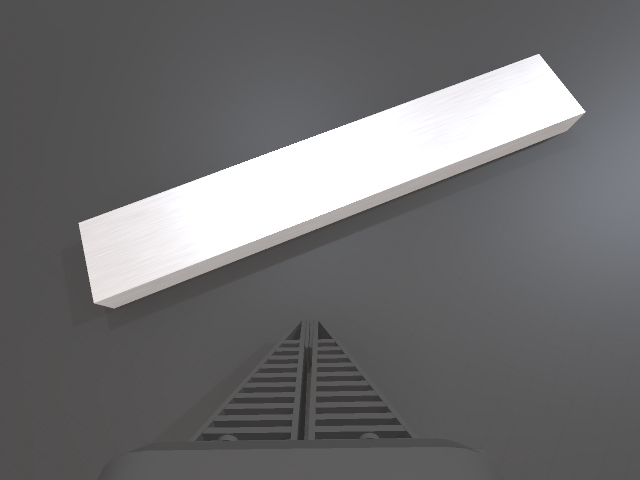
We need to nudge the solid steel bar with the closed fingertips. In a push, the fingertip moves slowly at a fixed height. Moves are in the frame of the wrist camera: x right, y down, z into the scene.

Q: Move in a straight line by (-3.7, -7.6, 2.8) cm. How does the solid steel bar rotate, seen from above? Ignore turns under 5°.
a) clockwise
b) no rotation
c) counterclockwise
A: a

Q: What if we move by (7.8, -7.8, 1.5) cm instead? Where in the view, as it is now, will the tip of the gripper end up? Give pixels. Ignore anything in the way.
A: (484, 151)

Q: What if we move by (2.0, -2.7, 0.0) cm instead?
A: (359, 267)
